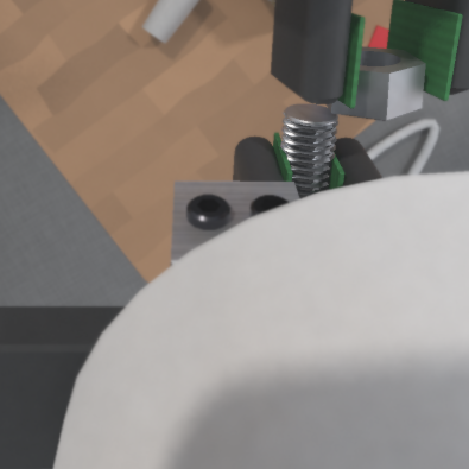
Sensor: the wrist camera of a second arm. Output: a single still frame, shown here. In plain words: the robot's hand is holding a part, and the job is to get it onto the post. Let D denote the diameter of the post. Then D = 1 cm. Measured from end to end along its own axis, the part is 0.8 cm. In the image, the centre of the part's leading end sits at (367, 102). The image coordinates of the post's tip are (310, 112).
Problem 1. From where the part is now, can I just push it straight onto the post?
No. Tilt the part's rear end 3.6 degrees right, pivoting on its leading end. Move the part 9.7 mm left and 5.8 mm toward the camera. Then push it straight on.
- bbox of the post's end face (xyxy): [284, 103, 338, 122]
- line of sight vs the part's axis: 69.9 degrees
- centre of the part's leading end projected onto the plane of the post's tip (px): (367, 108)
